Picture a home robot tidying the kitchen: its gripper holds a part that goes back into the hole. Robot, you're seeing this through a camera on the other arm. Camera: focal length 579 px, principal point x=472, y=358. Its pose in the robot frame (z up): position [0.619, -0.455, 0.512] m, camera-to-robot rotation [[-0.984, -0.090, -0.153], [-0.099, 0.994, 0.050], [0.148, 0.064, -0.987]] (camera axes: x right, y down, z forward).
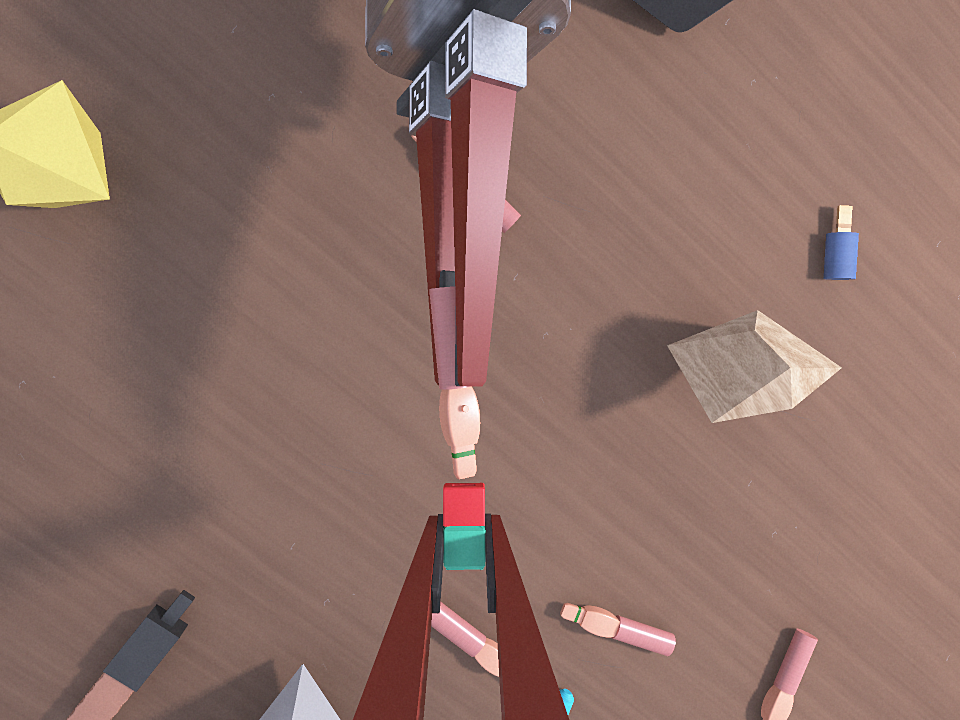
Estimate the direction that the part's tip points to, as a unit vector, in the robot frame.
[-0.20, 0.98, 0.00]

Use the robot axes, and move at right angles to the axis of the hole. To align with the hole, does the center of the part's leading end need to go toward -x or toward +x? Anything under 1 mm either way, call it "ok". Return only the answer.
ok

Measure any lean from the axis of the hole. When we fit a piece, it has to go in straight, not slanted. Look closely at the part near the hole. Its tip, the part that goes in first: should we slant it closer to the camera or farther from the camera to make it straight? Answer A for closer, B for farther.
A

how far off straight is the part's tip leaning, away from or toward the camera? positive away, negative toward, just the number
+6.5°

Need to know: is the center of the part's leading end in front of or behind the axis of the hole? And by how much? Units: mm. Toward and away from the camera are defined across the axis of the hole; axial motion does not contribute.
1.4 mm behind

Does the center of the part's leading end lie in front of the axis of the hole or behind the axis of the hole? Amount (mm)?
1.4 mm behind

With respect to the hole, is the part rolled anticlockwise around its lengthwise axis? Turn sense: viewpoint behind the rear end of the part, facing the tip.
Yes

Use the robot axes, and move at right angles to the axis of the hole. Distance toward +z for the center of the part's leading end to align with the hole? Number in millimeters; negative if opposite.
1.3

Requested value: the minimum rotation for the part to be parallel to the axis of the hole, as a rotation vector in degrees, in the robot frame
[6, 1, -6]

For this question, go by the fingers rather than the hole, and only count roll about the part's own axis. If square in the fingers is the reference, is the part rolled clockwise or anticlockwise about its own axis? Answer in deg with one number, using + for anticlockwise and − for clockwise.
-2.7

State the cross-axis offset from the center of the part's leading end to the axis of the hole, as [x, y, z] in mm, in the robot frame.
[0.7, -0.1, 1.3]

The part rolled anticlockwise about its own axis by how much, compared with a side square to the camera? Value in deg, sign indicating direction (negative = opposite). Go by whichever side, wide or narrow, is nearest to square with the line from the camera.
23.3

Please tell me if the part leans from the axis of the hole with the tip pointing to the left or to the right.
Right

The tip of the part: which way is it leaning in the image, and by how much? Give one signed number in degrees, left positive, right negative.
-5.0°
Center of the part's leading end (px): x=465, y=476
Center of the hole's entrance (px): x=463, y=485
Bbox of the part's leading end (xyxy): [456, 474, 474, 479]
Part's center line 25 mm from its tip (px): x=457, y=394
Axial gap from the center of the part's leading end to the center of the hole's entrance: 2.2 mm
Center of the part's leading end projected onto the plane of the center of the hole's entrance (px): x=465, y=484
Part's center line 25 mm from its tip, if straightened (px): x=464, y=393
